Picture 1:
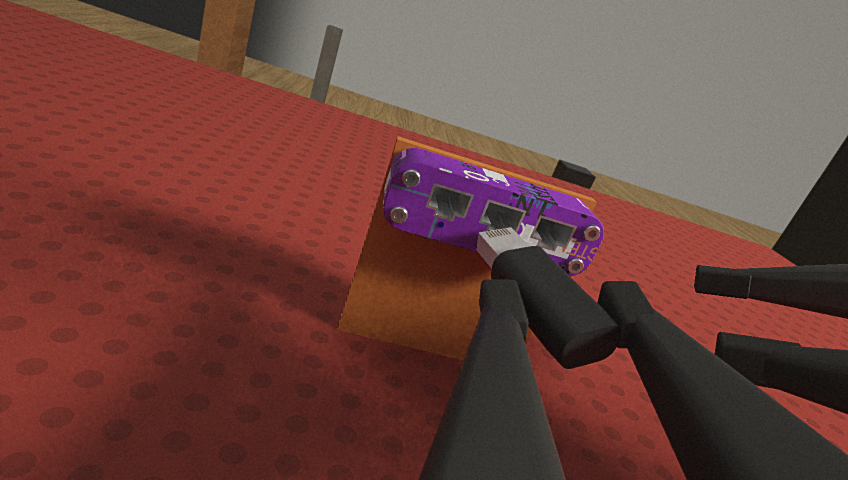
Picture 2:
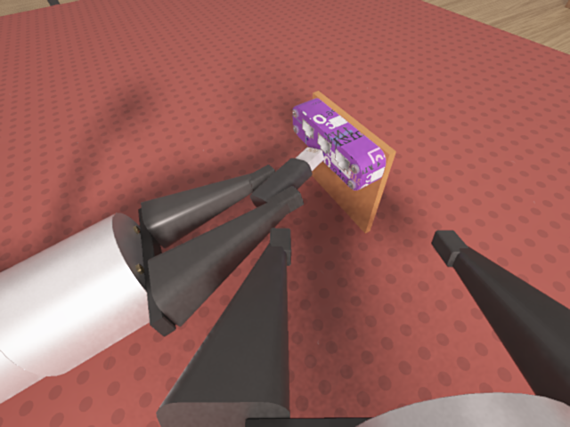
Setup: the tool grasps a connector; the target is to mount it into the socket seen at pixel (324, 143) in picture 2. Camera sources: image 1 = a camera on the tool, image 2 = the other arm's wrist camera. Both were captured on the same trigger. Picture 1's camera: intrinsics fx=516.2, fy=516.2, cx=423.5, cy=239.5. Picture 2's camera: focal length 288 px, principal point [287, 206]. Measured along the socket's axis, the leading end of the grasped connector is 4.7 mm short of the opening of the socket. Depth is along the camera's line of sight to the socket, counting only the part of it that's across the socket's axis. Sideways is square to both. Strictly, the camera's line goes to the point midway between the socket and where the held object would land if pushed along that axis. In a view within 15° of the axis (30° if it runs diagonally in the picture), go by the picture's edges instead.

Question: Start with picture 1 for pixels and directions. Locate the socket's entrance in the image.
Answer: [502, 216]
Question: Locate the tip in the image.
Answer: [493, 238]
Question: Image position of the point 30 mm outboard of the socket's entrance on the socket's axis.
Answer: [523, 258]
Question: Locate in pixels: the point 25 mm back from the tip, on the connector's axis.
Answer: [534, 283]
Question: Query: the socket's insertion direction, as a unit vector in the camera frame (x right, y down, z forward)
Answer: [-0.05, -0.42, 0.91]
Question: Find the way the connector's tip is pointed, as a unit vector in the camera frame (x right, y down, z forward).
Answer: [-0.35, -0.51, 0.78]
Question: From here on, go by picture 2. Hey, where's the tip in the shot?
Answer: [316, 152]
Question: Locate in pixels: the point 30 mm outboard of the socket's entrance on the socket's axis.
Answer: [282, 162]
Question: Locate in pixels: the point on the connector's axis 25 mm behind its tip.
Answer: [291, 176]
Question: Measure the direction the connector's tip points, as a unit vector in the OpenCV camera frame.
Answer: [0.64, -0.64, 0.42]
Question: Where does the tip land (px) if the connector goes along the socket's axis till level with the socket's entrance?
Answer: [322, 150]
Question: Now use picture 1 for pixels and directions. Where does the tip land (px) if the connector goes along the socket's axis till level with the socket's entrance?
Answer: [491, 232]
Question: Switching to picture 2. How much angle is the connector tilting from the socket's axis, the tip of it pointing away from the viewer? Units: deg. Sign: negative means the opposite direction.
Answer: 12.1
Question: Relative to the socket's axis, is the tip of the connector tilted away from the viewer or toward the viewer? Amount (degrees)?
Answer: 12.1 degrees away
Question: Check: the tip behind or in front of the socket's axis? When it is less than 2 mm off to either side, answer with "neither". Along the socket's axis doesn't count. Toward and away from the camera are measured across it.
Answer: Behind
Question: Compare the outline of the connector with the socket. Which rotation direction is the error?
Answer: Counterclockwise
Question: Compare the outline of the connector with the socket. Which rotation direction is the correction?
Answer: Clockwise
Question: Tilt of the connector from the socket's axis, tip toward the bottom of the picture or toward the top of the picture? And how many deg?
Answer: 15.2 degrees up
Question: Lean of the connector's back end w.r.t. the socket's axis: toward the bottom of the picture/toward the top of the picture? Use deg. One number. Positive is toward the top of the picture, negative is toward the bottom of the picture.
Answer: -15.2
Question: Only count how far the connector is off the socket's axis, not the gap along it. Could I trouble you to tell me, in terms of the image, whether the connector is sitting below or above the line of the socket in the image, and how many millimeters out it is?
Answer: Below, 3.1 mm
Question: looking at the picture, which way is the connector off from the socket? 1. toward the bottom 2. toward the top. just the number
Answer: 1
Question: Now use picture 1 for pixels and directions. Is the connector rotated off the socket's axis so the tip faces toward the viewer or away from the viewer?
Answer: Toward
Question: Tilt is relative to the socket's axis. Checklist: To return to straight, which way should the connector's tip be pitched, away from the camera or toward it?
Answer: The tip should be pitched 15.0° away from the camera.
